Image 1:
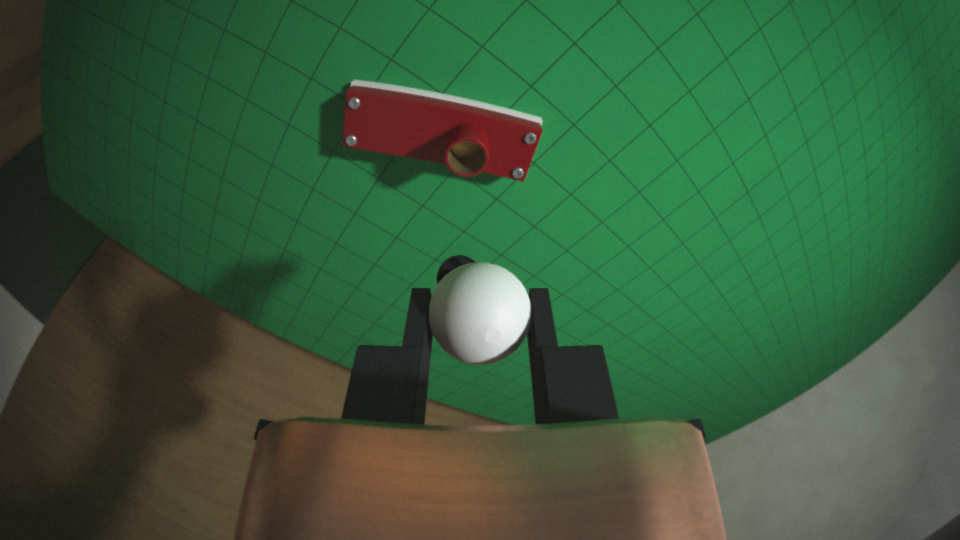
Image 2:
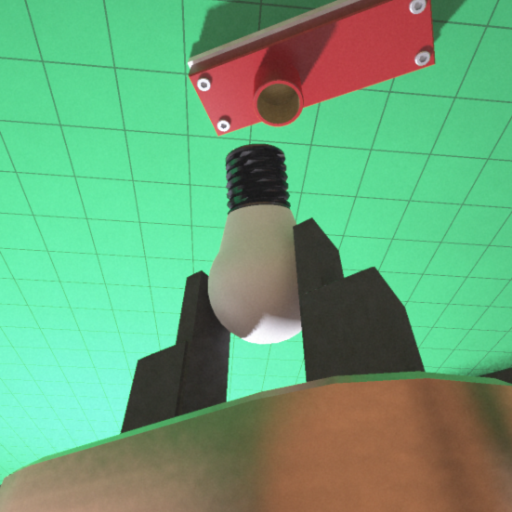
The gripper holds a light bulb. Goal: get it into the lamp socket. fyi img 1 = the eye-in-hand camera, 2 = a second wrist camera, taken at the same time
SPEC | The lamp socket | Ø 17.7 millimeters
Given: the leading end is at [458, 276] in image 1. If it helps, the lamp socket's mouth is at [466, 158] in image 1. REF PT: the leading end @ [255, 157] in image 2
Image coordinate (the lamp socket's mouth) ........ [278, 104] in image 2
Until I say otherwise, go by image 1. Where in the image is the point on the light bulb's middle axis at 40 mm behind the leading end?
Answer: [484, 320]
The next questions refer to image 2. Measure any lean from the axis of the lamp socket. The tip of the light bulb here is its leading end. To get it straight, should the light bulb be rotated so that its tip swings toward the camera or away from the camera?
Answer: Away from the camera
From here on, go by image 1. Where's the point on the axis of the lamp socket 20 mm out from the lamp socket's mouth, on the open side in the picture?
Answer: [465, 178]
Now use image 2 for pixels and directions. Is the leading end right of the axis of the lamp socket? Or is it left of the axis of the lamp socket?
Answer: Left
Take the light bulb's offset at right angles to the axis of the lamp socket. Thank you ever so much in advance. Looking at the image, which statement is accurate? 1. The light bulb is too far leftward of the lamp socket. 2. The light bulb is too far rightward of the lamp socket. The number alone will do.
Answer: 1
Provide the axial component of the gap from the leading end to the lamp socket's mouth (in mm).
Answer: 62 mm
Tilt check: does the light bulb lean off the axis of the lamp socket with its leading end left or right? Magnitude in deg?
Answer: Left, 3 degrees
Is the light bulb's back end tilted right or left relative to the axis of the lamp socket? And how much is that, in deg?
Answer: Right, 3 degrees
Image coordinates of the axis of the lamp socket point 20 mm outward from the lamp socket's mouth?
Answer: [279, 129]
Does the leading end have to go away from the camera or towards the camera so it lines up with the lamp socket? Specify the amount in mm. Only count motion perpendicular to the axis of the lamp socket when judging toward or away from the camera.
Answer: Away, 15 mm
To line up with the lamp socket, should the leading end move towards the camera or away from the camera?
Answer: Away
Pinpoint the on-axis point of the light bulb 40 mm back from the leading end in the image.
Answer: [266, 304]
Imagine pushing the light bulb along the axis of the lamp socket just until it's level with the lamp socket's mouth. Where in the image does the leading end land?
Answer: [257, 67]
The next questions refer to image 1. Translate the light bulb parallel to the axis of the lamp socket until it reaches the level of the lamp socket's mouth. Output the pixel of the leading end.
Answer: [464, 188]
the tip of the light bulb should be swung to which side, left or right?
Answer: right
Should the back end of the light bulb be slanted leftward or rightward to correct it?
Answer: It should be slanted leftward.
